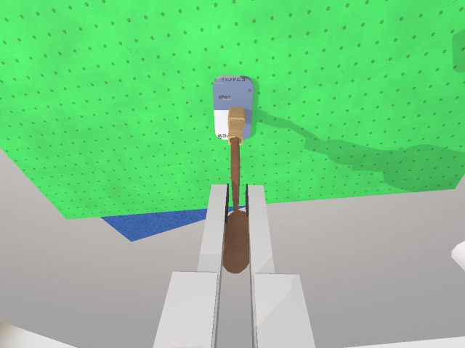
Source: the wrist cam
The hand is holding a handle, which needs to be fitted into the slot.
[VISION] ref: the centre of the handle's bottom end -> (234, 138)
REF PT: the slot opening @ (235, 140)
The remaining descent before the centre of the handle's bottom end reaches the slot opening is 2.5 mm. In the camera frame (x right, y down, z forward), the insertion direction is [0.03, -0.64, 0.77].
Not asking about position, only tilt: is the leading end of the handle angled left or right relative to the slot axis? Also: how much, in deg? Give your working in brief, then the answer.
Leading end at (234, 138)
50 mm back along its center line: (235, 181)
If it were straight, that would be at (233, 171)
The difference has a component of 2.8 px right
At about 1.33 px/mm, that's 2.8 / 1.33 = 2.1 mm
Its tail end leans asin(2.1 / 50) = 2° that way, so its leading end points left
So: 2 deg left
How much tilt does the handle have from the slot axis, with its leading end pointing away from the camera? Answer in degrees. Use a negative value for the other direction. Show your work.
If it were straight, the handle would be seen about 29° from end-on
It's seen about 40° from end-on
Its tail end leans 40 - 29 = 11° away from the camera, so its leading end points towards the camera
So: -11
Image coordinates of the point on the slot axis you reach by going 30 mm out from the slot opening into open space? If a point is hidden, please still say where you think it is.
(234, 158)
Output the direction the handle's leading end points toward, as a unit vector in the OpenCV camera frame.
[-0.01, -0.78, 0.63]
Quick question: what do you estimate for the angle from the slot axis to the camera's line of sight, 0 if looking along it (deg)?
29
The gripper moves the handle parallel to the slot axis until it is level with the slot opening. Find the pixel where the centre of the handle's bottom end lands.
(235, 136)
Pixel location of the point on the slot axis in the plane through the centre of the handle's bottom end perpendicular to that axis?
(235, 142)
